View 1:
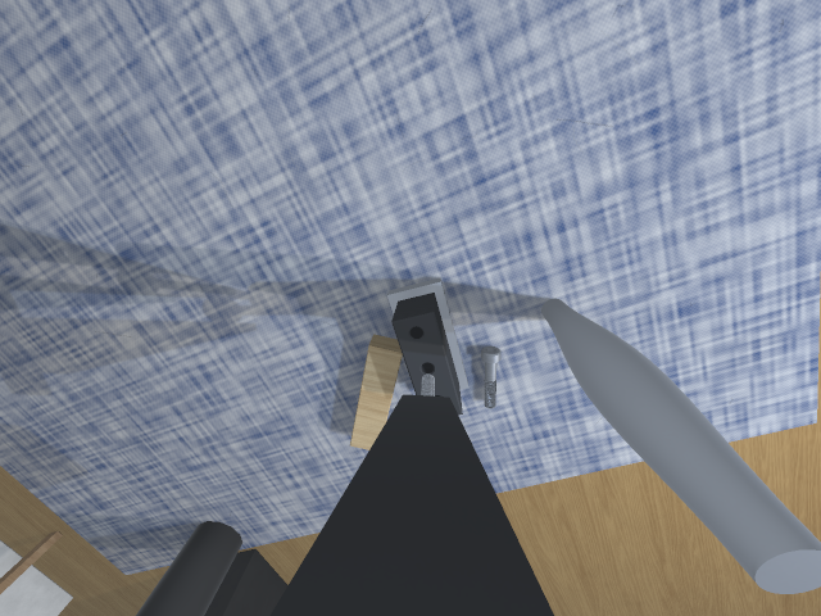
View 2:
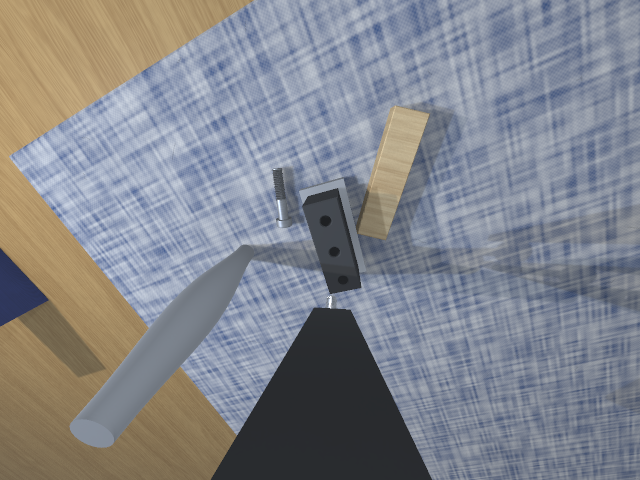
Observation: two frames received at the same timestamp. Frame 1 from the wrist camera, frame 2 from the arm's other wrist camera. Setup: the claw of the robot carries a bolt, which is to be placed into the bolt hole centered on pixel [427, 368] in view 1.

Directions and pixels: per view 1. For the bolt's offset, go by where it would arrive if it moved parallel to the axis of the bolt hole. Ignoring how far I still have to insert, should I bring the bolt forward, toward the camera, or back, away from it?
I should bring it back.
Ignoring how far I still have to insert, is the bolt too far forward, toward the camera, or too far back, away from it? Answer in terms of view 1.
It's too far forward.
